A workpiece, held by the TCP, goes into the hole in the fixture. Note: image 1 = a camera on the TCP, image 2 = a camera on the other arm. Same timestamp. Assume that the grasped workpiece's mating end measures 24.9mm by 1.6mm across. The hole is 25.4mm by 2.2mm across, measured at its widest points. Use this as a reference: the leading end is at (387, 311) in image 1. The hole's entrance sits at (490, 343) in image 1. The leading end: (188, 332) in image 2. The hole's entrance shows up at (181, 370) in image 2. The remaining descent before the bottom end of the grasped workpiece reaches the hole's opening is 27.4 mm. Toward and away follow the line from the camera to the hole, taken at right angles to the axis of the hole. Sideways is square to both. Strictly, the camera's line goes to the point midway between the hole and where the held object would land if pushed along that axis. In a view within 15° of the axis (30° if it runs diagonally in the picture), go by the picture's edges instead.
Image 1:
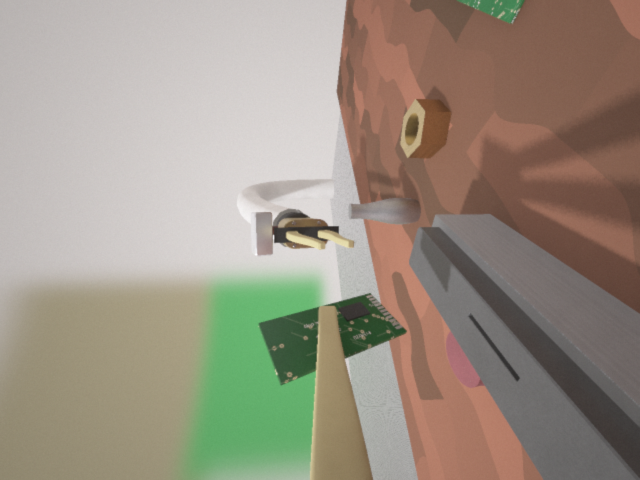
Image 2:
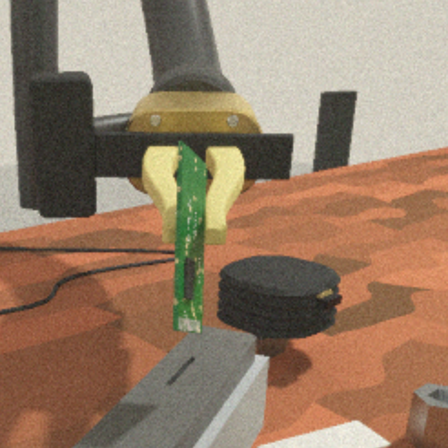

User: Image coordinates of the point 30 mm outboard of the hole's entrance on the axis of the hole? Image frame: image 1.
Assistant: (409, 347)
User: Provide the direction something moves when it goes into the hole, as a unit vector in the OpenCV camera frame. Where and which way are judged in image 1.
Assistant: [1.00, -0.01, 0.09]
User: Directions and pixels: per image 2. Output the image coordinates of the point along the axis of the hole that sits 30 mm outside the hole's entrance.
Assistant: (183, 293)
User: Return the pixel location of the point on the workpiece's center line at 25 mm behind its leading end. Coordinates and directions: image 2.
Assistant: (190, 252)
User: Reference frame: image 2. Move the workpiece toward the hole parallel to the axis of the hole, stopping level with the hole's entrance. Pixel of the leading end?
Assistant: (185, 408)
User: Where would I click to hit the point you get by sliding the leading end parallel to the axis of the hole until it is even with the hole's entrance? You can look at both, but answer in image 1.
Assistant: (443, 308)
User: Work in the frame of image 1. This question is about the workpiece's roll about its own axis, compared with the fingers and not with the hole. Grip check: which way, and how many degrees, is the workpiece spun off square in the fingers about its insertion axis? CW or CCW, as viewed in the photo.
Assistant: CW 19°
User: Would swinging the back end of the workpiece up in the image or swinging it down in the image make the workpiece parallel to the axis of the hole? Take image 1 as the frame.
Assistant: up
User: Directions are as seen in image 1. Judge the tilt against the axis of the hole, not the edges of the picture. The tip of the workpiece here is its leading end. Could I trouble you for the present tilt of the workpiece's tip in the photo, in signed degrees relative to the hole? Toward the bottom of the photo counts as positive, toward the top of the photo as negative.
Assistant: -13°
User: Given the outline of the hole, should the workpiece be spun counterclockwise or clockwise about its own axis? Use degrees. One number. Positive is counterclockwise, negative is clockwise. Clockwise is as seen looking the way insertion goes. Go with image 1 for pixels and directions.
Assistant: -2
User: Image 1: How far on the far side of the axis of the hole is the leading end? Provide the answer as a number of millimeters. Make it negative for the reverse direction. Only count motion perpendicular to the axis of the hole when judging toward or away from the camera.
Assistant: +24.9
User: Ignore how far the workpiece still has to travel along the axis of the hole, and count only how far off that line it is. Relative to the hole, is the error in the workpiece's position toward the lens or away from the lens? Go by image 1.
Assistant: Away from the lens
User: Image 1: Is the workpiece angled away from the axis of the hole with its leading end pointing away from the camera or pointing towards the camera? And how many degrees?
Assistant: 21° away
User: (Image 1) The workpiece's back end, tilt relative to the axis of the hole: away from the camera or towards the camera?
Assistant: towards
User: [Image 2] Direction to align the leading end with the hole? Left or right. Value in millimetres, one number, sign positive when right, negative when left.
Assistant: -1.9
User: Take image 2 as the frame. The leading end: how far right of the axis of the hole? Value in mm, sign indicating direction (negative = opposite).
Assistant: +1.9
